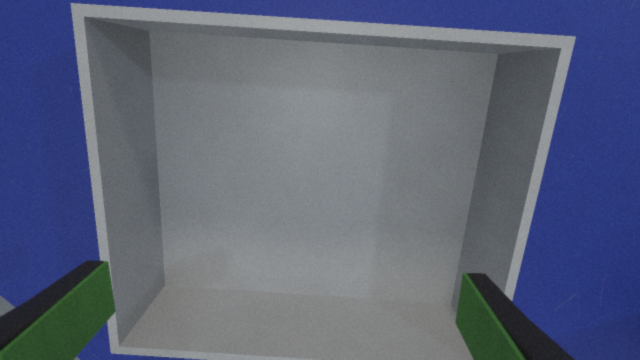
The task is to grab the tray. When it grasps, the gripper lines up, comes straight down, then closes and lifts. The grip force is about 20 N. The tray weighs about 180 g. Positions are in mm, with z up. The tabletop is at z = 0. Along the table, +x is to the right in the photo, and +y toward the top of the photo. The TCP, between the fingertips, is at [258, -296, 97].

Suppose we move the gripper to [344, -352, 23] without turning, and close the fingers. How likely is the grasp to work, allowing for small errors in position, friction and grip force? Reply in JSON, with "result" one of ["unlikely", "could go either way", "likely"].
{"result": "likely"}

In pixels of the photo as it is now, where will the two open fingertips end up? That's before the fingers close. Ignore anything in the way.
[375, 303] and [567, 309]

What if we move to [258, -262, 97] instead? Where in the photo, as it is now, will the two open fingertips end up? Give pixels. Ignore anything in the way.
[91, 171] and [472, 182]

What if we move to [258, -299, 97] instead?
[114, 295] and [457, 307]

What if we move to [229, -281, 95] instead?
[3, 234] and [353, 245]

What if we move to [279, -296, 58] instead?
[222, 230] and [478, 238]

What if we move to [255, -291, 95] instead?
[102, 265] and [443, 277]

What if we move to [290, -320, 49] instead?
[258, 273] and [489, 281]
